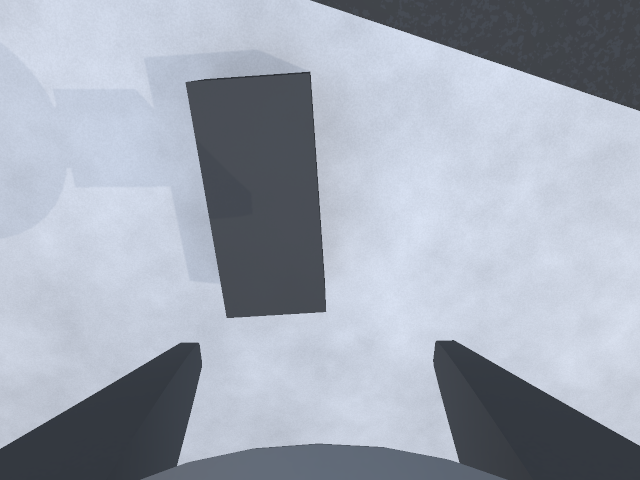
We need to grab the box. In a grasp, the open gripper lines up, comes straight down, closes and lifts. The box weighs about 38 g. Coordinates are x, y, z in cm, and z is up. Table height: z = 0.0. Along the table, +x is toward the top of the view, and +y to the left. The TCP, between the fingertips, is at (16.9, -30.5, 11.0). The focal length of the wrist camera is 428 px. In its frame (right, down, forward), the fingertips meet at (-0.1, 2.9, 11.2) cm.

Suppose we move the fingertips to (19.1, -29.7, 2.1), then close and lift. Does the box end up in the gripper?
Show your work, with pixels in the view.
Open fingertips: (228, 182) and (369, 181)
Their height above the table: 2.1 cm
Way in: a finger hits the box at (225, 194).
Answer: No
